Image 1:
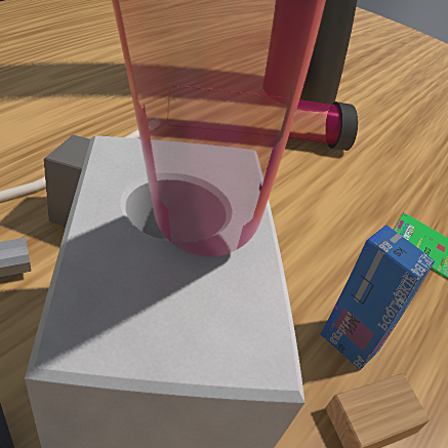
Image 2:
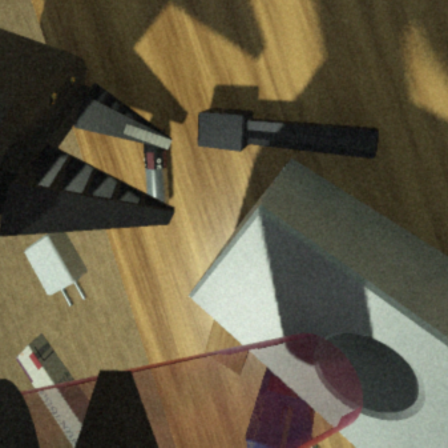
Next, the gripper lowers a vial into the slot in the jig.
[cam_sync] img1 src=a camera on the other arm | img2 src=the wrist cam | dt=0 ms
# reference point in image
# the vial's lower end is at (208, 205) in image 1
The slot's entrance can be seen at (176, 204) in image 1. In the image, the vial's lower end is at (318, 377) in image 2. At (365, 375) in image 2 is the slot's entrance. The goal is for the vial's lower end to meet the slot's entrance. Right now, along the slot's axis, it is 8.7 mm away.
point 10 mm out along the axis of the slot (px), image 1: (180, 174)
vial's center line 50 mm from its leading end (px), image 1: (215, 73)
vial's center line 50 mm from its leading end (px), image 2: (229, 409)
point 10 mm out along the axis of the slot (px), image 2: (365, 397)
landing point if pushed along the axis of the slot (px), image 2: (320, 360)
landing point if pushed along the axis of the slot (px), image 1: (203, 232)
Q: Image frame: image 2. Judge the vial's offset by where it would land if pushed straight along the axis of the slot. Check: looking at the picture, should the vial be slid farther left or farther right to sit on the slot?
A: Farther right
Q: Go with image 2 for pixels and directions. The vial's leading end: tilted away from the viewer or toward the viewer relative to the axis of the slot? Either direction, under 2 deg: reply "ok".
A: away
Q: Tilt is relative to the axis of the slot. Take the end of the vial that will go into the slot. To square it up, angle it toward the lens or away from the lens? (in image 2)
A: Toward the lens
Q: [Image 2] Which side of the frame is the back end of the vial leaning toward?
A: Left
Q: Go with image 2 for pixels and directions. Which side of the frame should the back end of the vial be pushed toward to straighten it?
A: Right
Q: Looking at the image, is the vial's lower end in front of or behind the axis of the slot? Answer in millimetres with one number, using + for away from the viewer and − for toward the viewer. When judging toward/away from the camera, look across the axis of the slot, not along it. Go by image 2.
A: 0.4
